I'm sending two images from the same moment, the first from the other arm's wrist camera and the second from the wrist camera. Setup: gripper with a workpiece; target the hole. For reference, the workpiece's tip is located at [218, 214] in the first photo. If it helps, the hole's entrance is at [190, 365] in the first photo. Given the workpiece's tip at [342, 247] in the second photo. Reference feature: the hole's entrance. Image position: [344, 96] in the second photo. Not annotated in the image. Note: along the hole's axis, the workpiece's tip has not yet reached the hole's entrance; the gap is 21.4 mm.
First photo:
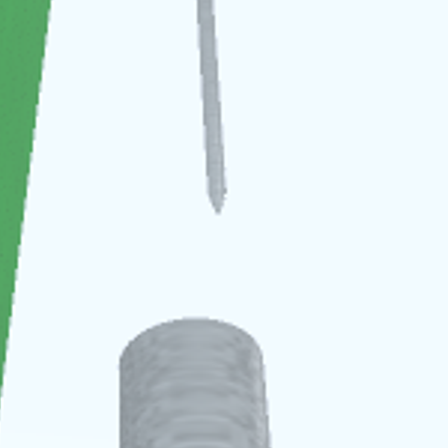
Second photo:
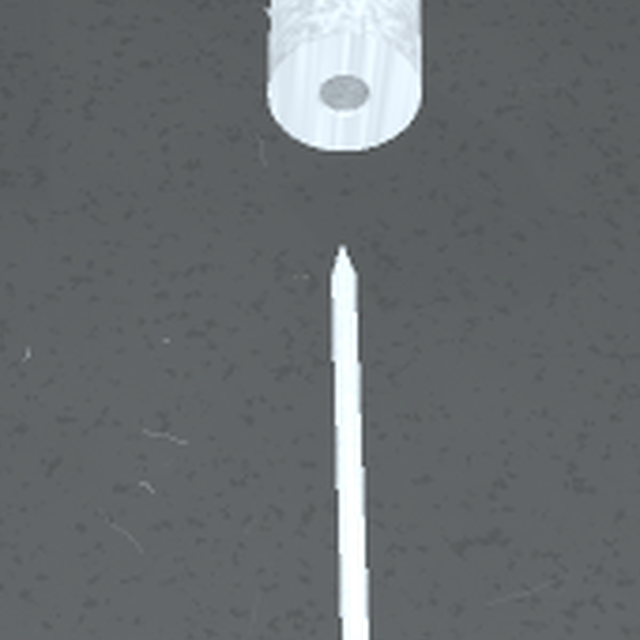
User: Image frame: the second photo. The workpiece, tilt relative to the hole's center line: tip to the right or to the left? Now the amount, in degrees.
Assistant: Left, 2.1°
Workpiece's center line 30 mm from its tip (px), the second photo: [352, 546]
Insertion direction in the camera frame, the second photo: [0.03, -0.92, 0.39]
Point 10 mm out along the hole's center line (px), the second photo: [343, 178]
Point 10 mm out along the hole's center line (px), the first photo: [186, 291]
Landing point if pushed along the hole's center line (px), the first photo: [229, 367]

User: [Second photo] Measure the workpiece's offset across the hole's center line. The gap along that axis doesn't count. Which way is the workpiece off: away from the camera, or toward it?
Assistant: toward

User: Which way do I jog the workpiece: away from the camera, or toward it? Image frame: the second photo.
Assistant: away
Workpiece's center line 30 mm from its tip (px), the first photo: [206, 30]
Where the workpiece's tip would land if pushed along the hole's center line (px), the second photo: [344, 63]

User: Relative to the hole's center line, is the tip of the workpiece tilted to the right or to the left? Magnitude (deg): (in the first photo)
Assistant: Left, 0.3°

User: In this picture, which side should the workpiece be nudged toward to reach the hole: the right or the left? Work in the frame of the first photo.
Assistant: It should be nudged toward the left.

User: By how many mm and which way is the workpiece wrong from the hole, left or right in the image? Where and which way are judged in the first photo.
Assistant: 4.0 mm right
